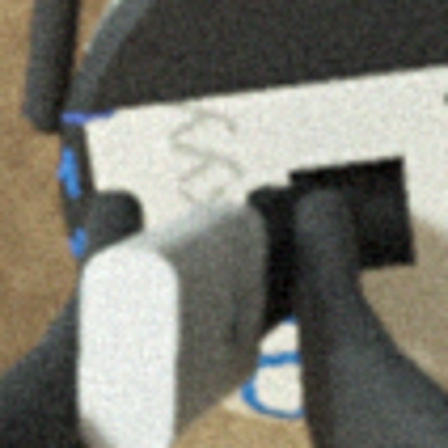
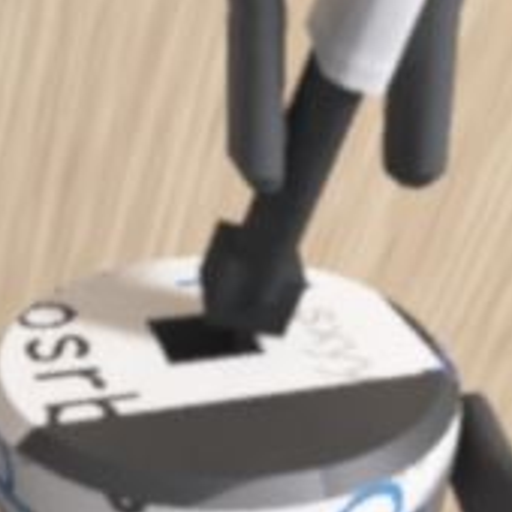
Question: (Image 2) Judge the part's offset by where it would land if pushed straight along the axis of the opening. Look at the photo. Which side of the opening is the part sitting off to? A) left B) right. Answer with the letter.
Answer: B

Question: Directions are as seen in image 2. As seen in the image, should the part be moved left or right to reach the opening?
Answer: Left

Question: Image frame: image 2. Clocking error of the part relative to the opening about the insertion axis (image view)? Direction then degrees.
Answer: CW 9 deg

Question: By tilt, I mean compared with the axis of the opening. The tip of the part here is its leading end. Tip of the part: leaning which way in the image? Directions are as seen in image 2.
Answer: Left

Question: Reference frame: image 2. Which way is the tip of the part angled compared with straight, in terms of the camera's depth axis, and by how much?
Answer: Away from the camera, 7°

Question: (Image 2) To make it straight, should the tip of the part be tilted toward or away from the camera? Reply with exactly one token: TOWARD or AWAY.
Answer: TOWARD

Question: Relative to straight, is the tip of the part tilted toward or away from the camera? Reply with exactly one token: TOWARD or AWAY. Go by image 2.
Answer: AWAY

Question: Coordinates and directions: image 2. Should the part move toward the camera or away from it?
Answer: toward

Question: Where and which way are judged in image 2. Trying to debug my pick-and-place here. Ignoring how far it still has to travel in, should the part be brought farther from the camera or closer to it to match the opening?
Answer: Closer

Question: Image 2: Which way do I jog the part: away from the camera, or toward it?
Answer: toward
